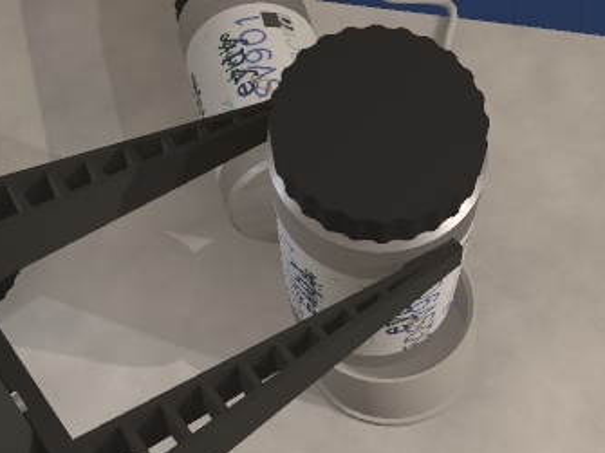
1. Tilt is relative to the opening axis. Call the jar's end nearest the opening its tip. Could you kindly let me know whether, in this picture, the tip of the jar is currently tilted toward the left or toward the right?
The tip is tilted toward the left.
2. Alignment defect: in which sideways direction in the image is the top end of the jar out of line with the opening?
Right
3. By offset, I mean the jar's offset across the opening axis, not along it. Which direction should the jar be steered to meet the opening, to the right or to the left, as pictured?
It should be steered to the right.
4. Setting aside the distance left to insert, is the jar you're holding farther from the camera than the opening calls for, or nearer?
Nearer
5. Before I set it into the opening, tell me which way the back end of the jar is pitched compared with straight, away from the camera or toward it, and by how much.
Toward the camera by 10°
